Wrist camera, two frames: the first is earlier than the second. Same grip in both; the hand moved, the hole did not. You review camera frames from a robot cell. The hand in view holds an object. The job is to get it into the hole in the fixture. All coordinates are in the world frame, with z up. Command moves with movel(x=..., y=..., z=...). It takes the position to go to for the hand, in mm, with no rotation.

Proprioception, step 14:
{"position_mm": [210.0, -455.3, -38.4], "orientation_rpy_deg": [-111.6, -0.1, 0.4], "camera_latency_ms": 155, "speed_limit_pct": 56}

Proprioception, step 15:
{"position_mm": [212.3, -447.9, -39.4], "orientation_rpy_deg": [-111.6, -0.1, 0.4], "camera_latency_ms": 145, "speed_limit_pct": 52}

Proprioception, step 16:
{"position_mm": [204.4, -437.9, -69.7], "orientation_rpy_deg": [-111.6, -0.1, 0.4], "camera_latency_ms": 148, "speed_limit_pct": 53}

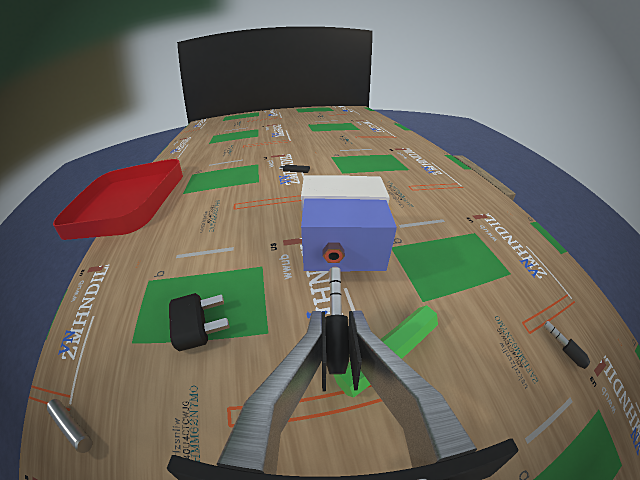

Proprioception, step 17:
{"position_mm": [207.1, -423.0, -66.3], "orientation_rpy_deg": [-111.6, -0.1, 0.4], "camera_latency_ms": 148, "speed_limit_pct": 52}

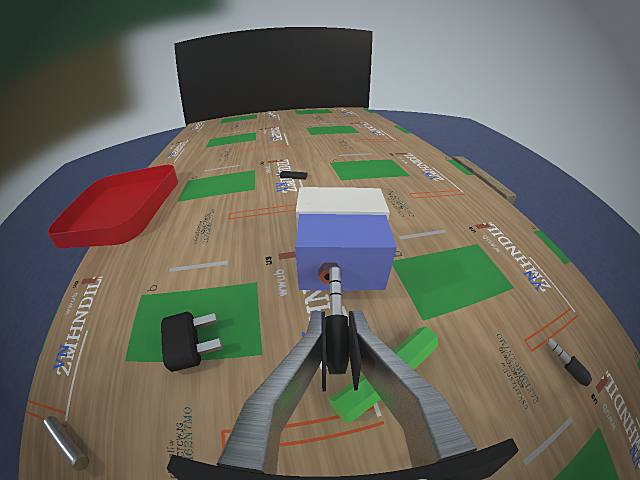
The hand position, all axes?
[207.1, -423.0, -66.3]
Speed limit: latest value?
52%
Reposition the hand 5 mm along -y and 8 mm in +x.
movel(x=215.1, y=-428.0, z=-66.3)
